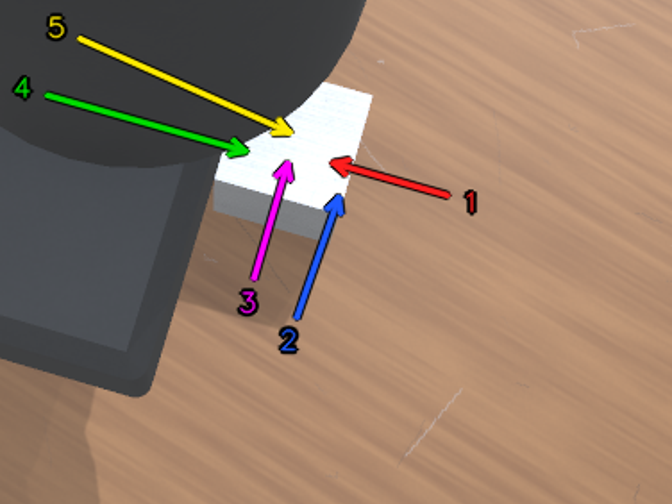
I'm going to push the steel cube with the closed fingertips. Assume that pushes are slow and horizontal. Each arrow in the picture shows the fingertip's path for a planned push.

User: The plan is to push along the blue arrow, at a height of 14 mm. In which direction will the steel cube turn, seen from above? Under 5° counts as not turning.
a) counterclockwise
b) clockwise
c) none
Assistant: a
